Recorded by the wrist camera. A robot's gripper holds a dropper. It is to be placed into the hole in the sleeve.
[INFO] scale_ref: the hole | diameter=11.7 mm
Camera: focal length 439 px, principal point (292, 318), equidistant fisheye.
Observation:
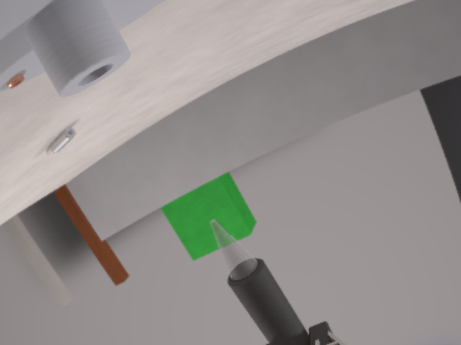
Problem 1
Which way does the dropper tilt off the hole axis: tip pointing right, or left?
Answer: Left
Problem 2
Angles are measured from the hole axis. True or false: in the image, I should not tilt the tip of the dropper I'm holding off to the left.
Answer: True
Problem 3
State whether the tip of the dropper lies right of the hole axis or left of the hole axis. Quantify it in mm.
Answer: Right, 8 mm
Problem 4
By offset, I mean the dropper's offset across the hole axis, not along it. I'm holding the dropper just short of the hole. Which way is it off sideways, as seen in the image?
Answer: Right.
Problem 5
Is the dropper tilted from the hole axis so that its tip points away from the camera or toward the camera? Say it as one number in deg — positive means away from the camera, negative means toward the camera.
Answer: -7
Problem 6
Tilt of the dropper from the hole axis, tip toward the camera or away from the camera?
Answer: Toward
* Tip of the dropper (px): (212, 221)
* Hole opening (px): (95, 75)
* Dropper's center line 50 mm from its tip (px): (284, 330)
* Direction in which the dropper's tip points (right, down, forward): [-0.43, -0.69, -0.58]
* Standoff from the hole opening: 57 mm
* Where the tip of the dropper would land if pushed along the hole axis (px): (120, 62)
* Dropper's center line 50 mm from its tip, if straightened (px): (284, 342)
